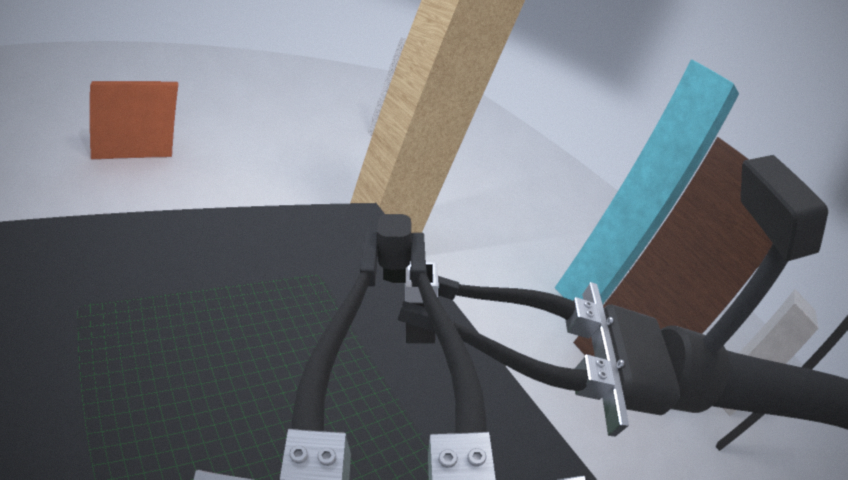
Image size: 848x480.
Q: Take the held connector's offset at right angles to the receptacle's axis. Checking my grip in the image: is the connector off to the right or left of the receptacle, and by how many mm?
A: Left, 13.4 mm

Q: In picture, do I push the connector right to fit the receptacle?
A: Yes

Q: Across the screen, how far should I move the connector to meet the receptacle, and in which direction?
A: 13.4 mm to the right
